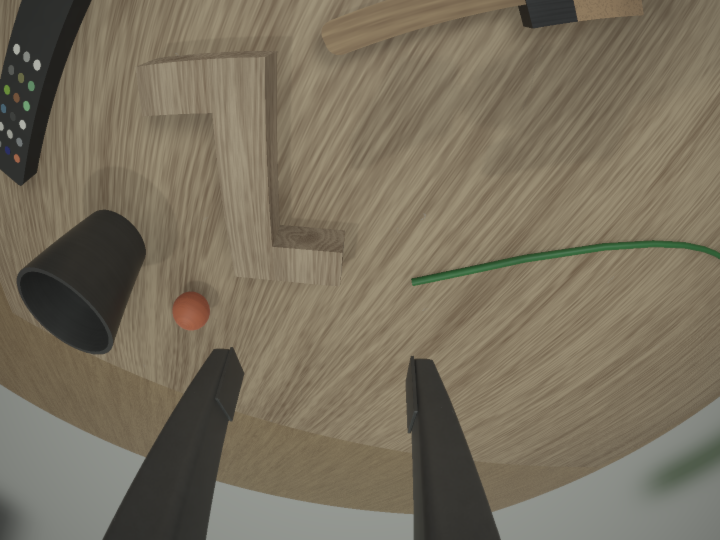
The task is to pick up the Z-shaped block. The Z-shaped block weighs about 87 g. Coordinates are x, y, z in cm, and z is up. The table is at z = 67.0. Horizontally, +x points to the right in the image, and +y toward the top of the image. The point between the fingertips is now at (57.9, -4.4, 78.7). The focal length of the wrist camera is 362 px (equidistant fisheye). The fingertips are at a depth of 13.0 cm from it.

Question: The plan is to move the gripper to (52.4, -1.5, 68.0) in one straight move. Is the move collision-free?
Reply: Yes

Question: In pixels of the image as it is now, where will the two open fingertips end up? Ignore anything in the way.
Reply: (194, 170) and (298, 165)
